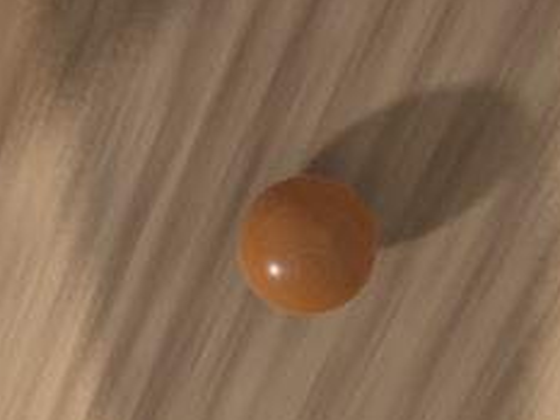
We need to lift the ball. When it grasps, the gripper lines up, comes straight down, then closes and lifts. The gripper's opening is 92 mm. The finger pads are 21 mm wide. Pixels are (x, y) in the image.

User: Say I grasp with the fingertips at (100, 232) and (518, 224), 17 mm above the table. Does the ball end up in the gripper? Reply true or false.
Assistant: true
